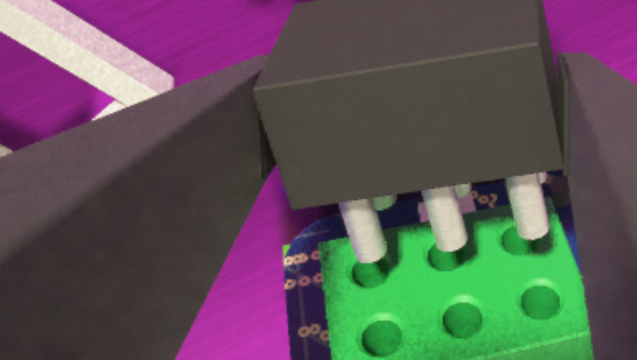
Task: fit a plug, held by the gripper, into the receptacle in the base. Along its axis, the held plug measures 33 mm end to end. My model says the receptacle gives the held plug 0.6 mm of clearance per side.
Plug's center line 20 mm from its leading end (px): (425, 102)
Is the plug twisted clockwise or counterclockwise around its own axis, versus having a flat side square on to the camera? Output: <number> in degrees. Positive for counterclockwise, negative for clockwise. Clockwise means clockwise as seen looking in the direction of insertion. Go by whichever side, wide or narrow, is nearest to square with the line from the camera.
-12.7
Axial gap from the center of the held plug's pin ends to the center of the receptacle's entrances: 10.0 mm
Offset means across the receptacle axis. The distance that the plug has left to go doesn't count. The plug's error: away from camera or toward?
Away from the camera.
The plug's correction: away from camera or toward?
Toward the camera.
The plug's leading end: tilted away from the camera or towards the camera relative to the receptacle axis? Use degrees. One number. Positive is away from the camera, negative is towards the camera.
-11.6
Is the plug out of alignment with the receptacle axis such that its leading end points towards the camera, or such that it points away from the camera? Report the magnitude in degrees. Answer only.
11.6 deg towards
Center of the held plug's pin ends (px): (454, 213)
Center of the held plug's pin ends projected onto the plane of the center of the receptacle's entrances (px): (456, 257)
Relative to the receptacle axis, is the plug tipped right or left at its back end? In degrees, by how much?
9.9 deg left
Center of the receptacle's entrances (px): (453, 283)
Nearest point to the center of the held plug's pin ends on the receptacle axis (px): (451, 239)
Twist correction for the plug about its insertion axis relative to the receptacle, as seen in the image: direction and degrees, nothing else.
counterclockwise 14.3°
